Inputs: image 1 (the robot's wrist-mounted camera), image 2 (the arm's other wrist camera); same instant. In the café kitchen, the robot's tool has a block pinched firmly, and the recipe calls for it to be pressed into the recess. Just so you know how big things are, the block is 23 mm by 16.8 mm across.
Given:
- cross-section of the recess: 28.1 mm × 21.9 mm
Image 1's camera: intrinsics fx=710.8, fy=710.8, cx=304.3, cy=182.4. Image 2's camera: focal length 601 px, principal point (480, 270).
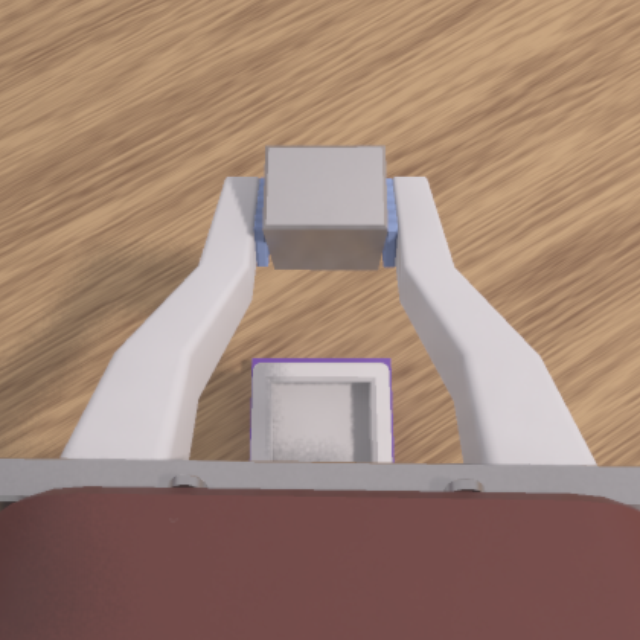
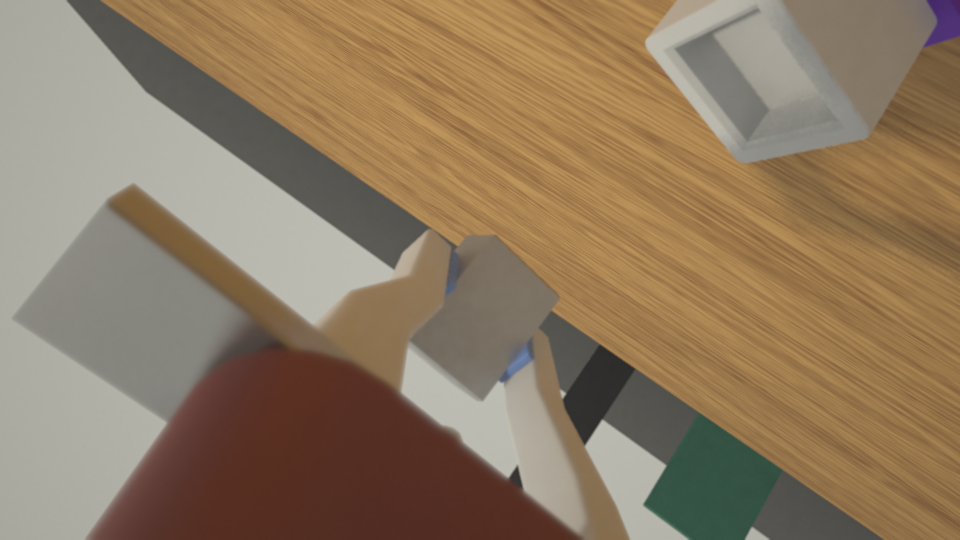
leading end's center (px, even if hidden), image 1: (326, 234)
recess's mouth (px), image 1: (320, 422)
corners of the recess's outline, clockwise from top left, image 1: (270, 381), (371, 381), (373, 465), (269, 465)
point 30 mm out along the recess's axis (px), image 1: (320, 424)
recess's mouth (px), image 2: (748, 87)
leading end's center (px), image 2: (514, 263)
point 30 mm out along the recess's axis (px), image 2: (674, 193)
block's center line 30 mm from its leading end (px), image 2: (437, 361)
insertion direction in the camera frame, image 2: [0.59, -0.76, 0.26]
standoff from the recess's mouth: 48.6 mm
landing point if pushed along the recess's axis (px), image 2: (619, 125)
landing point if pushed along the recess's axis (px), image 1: (326, 274)
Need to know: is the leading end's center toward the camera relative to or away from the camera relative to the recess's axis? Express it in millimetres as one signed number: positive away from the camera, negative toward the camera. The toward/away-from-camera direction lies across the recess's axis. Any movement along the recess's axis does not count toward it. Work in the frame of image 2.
36.9
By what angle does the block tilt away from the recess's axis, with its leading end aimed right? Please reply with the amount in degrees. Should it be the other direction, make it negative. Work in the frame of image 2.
1
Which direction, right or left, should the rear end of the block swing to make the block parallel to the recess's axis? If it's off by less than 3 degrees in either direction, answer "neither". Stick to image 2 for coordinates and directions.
neither
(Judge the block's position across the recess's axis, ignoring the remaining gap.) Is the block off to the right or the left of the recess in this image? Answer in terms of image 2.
The left
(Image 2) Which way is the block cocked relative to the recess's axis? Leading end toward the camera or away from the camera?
toward
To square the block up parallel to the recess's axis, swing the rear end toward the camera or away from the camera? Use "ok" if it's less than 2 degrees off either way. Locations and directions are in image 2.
toward
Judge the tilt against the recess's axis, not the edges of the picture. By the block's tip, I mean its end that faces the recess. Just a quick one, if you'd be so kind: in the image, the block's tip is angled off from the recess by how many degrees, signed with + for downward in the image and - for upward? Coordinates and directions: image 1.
+3°
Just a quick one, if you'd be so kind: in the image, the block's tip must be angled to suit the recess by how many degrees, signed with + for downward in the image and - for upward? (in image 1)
-3°
